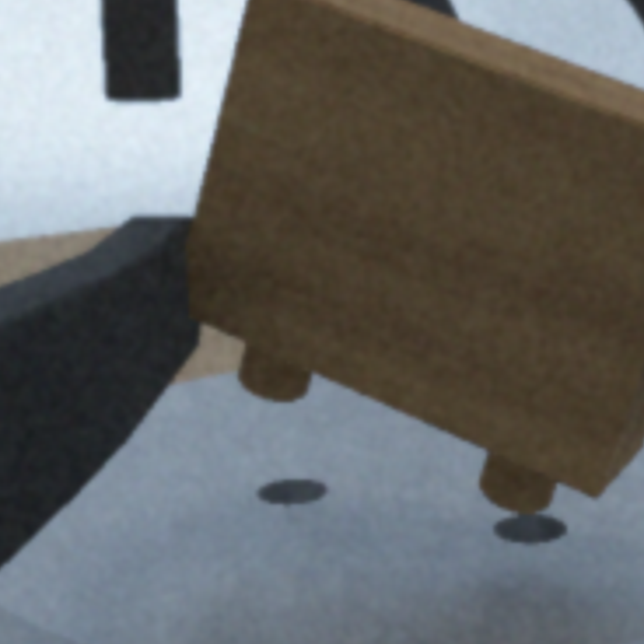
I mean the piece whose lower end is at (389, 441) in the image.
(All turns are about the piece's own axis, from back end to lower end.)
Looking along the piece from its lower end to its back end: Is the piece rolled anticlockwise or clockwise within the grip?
anticlockwise
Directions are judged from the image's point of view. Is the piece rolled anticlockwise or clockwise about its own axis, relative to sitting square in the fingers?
clockwise
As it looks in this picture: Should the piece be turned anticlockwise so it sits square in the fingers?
yes
